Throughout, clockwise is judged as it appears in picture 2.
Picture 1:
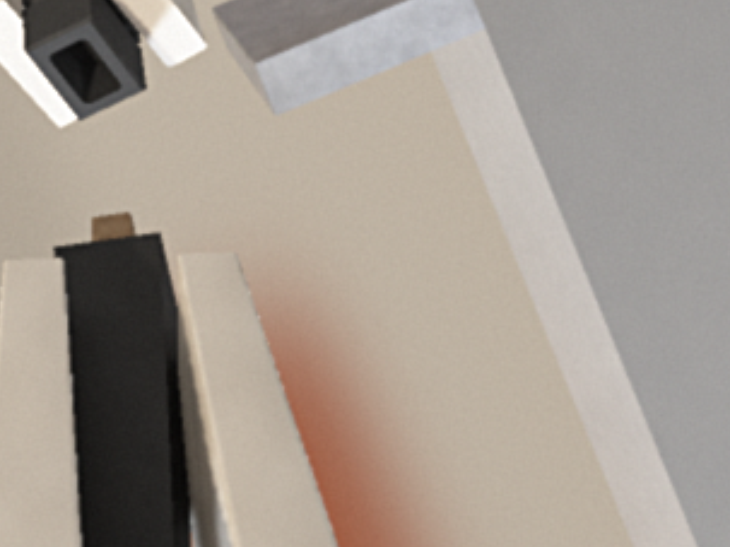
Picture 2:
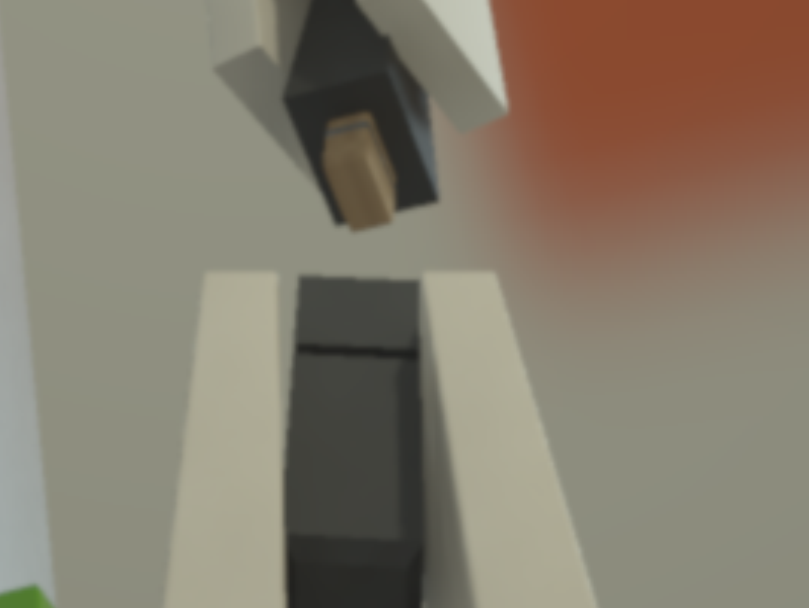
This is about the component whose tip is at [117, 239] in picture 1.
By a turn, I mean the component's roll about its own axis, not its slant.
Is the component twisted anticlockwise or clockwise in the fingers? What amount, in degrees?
Clockwise, 10 deg
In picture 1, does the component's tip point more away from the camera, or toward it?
Away
